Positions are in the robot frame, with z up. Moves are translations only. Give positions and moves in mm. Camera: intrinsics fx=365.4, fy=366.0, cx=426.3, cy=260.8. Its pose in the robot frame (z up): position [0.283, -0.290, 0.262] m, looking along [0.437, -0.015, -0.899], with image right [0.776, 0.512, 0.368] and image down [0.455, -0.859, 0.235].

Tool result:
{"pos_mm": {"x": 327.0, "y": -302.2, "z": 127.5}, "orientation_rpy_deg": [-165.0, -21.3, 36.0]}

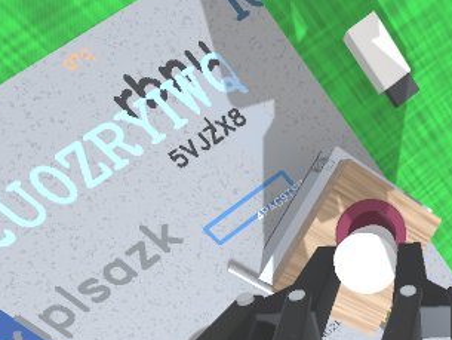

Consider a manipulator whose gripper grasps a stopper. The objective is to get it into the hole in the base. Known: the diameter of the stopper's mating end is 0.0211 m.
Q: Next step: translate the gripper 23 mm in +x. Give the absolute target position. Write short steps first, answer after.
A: Now at {"x": 327.0, "y": -302.2, "z": 127.5}
Move by {"x": 23.0, "y": 0.0, "z": 0.0}
x: 327.0 + 23.0 = 350.0
y: -302.2 + 0.0 = -302.2
z: 127.5 + 0.0 = 127.5
Final answer: {"x": 350.0, "y": -302.2, "z": 127.5}
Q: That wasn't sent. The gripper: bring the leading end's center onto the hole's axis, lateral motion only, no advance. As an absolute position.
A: {"x": 328.0, "y": -299.7, "z": 127.5}
